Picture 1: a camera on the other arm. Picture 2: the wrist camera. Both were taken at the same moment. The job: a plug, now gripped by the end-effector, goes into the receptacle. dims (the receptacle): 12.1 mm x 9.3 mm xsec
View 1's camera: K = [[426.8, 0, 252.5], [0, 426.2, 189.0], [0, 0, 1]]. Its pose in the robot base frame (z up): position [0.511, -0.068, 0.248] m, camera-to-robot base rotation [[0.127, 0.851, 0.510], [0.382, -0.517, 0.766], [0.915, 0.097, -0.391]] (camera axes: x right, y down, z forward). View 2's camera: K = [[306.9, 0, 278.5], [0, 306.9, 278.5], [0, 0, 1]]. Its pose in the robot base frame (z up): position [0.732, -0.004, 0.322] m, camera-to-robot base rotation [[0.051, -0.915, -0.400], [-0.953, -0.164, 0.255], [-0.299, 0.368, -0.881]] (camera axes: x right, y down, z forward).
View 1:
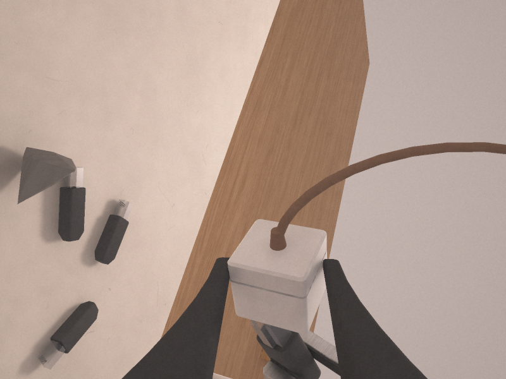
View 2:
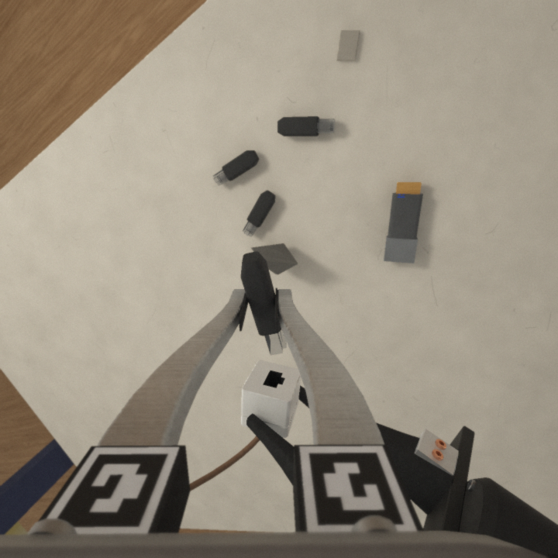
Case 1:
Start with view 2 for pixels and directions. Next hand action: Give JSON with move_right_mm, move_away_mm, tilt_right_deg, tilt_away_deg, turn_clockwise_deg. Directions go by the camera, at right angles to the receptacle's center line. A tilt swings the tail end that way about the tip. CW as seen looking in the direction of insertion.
{"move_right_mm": -0.7, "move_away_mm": -9.4, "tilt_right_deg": 15, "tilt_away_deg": 9, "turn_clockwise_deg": 17}
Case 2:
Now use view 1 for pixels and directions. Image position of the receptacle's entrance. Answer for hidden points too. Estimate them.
x=282, y=298
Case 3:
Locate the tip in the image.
x=263, y=314
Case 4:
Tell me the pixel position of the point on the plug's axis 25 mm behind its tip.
x=284, y=347
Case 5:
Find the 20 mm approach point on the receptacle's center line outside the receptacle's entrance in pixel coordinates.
x=285, y=336
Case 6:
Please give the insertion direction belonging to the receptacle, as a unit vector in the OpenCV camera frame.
[-0.10, -0.85, -0.52]
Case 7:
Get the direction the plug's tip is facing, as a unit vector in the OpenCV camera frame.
[-0.37, -0.72, -0.59]
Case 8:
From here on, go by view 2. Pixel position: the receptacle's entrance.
x=273, y=378
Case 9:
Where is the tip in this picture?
x=276, y=346
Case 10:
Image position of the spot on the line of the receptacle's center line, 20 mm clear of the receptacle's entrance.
x=275, y=346
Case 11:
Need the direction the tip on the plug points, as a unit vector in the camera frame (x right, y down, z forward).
[0.21, 0.85, 0.48]
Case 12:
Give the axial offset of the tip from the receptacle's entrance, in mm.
13.2
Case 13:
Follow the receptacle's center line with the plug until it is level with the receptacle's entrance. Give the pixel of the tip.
x=275, y=367
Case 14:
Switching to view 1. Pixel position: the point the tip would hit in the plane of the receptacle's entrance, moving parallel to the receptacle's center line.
x=260, y=289
